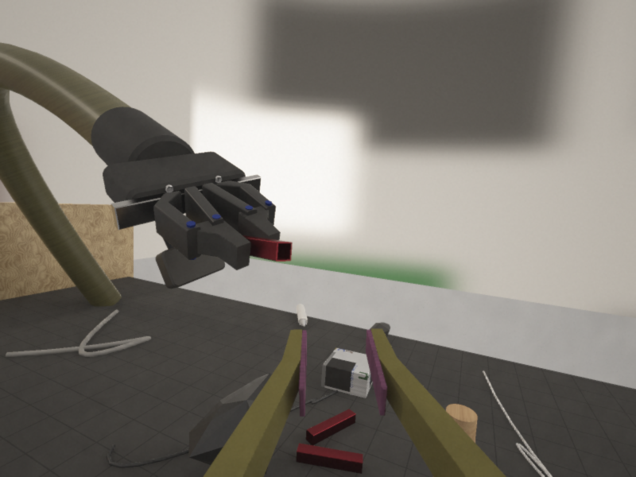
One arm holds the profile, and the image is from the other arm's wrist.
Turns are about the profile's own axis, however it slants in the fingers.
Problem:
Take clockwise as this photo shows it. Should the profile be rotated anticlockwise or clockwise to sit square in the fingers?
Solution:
anticlockwise
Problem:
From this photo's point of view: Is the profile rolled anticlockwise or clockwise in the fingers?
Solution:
clockwise
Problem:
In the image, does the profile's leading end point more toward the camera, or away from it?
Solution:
toward
